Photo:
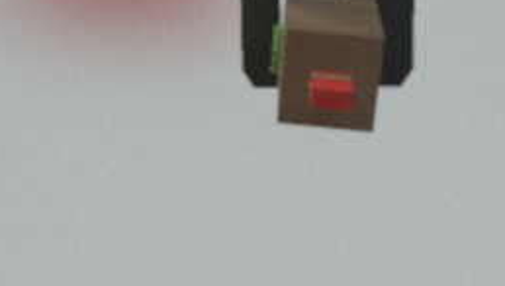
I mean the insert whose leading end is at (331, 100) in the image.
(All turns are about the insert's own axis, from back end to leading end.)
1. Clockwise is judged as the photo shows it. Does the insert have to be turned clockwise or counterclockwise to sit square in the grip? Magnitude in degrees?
6° counterclockwise
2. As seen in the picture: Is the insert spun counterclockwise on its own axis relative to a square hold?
no
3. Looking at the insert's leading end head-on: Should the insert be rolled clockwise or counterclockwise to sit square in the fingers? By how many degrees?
6° counterclockwise
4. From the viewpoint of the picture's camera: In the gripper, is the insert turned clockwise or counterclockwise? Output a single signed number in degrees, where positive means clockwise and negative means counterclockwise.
6
